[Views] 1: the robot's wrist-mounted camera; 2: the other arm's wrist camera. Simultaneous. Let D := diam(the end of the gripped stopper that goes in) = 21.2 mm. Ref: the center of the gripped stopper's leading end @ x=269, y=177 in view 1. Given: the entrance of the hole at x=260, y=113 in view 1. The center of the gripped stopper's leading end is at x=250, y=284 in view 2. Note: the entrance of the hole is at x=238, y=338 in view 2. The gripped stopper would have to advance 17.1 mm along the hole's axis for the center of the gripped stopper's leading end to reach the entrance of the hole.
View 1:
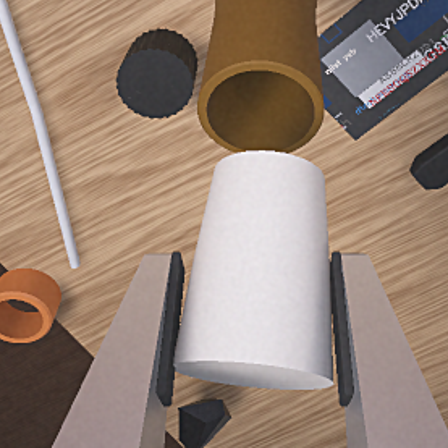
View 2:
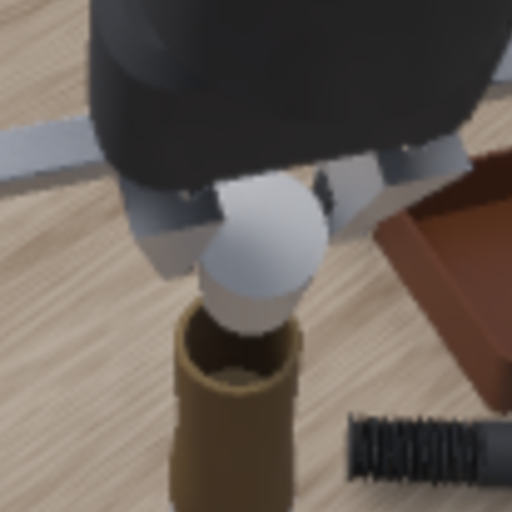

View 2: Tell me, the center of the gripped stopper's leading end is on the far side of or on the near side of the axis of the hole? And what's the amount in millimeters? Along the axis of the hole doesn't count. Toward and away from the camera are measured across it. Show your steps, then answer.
View 2: leading end at x=250, y=284, hole at x=238, y=338
View 1: leading end at x=269, y=177, hole at x=260, y=113
Let g be the gap along the axis, d the offset away from view 2's camera, and s the offset to the right in view 2
s ≈ 1.8 mm
In view 2 it looks 10.0 mm out along the axis: 0.53 g + 0.85 d = 10.0
In view 1 it looks 10.8 mm out along the axis: 0.66 g - 0.72 d + 0.22 s = 10.8
Solving: g = 17.0 mm, d = 1.2 mm
=> far side, 1.2 mm
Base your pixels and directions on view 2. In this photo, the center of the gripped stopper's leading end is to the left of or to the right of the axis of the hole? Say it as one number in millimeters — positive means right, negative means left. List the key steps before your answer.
Leading end at x=250, y=284, hole at x=238, y=338
Gap along the axis ≈ 17.1 mm
Pushed straight in, it lands at x=247, y=333
Its miss has a component of 9.0 px right
Scale that way ≈ 5.11 px/mm
Offset = 9.0 / 5.11 = 1.8 mm
=> 1.8
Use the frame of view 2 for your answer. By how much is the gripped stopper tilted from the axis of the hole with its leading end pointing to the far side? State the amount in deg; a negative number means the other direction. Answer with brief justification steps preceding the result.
If it were straight, the gripped stopper would be seen about 34° from end-on
It's seen about 17° from end-on
Its tail end leans 34 - 17 = 17° to the near side, so its leading end points to the far side
=> 17
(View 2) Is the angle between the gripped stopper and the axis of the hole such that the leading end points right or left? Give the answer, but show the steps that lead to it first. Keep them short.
Leading end at x=250, y=284
20 mm back along its center line: x=257, y=251
If it were straight, that would be at x=254, y=220
The difference has a component of 4.6 px right
At about 5.73 px/mm, that's 4.6 / 5.73 = 0.8 mm
Its tail end leans asin(0.8 / 20) = 2° that way, so its leading end points left
=> left
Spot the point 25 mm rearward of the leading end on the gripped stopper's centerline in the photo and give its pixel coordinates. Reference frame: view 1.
x=255, y=337
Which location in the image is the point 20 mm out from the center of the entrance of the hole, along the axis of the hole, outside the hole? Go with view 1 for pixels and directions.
x=256, y=192
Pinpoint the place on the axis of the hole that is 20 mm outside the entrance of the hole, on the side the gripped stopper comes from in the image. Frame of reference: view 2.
x=241, y=280
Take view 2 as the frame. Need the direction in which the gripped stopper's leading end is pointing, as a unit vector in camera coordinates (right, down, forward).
[-0.04, 0.25, 0.97]
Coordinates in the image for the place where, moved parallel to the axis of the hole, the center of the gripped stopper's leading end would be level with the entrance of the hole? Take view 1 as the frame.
x=270, y=111
